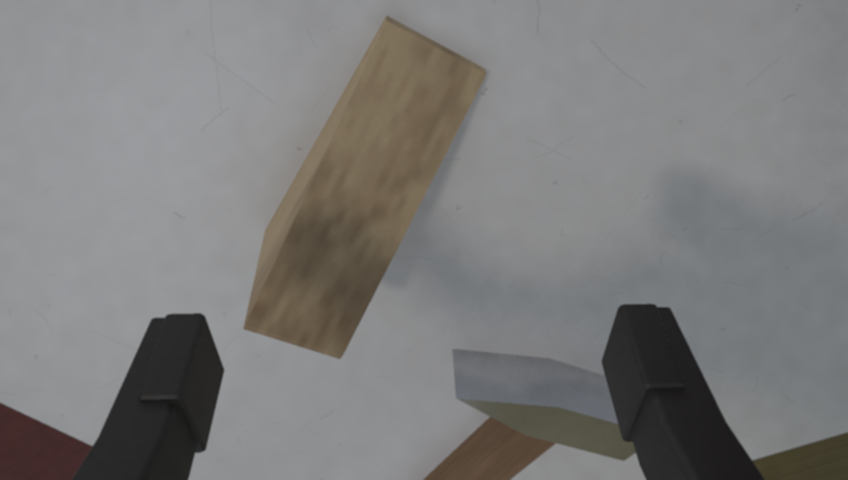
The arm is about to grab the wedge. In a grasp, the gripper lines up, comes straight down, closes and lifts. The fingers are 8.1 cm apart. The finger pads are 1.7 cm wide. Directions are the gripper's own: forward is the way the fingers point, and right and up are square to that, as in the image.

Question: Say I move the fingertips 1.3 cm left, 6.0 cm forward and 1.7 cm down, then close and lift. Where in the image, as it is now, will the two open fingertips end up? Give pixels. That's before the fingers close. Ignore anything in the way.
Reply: [225, 215] and [505, 210]

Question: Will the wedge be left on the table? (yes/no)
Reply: no
